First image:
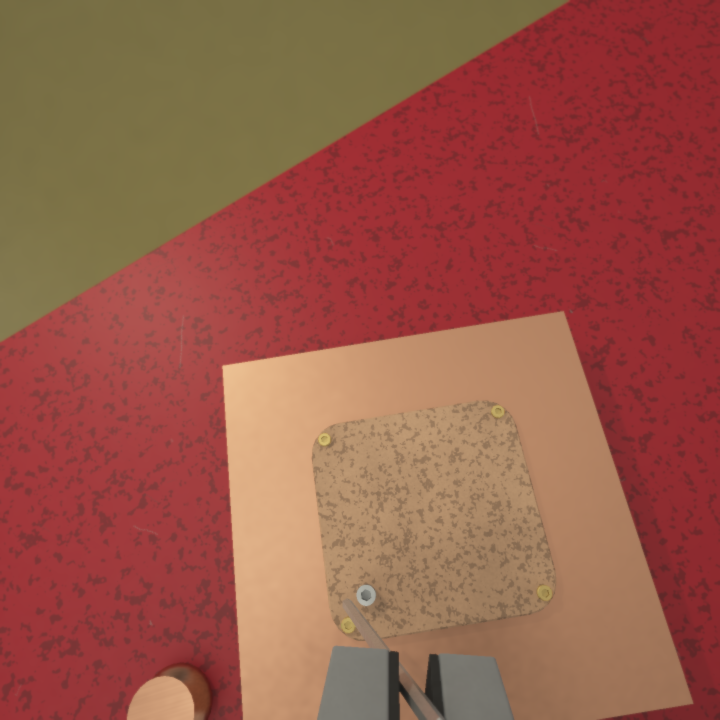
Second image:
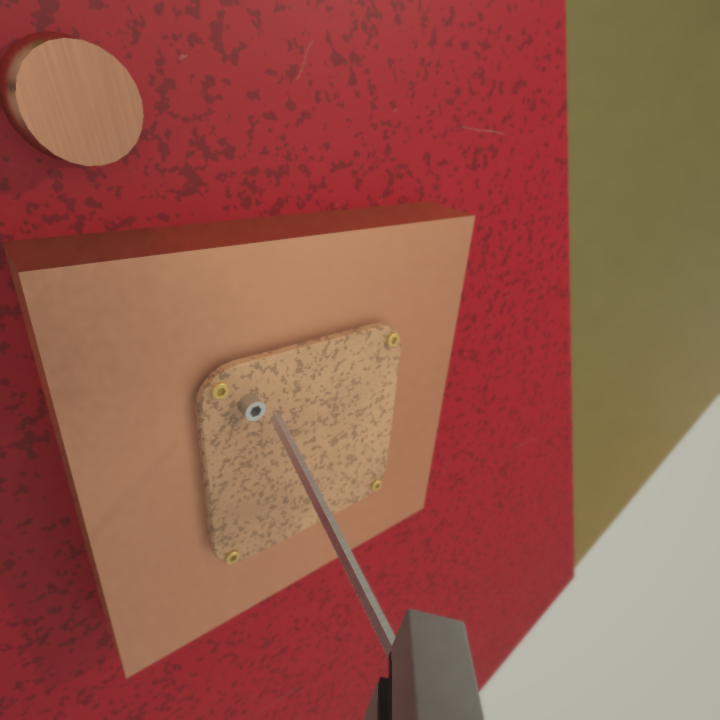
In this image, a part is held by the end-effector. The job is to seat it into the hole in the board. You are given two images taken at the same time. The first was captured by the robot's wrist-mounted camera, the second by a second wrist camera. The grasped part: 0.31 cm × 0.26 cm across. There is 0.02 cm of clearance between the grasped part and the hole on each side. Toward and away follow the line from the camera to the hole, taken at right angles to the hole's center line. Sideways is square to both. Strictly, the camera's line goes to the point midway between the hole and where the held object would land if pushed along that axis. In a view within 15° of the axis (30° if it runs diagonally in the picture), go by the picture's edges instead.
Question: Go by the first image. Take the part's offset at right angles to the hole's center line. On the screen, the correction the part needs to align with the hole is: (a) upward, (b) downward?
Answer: (a) upward

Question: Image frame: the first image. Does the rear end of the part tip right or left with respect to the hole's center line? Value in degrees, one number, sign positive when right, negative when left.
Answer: 14

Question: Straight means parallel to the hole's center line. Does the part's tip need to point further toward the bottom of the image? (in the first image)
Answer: Yes

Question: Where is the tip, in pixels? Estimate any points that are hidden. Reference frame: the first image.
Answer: (346, 603)

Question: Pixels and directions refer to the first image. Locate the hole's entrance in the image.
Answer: (366, 595)

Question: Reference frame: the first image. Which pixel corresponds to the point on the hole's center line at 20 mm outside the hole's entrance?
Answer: (363, 601)

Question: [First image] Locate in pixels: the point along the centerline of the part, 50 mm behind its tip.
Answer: (389, 662)

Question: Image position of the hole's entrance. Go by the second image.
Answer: (255, 411)

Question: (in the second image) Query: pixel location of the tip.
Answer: (275, 417)

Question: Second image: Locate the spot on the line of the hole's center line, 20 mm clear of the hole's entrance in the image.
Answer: (295, 452)

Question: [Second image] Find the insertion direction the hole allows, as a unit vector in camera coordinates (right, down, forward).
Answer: [-0.61, -0.42, 0.67]

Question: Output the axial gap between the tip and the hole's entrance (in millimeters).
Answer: 11.7 mm

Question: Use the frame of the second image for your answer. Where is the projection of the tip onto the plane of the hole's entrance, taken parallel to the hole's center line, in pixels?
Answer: (253, 395)

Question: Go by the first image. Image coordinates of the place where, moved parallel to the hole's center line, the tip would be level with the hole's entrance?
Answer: (349, 599)
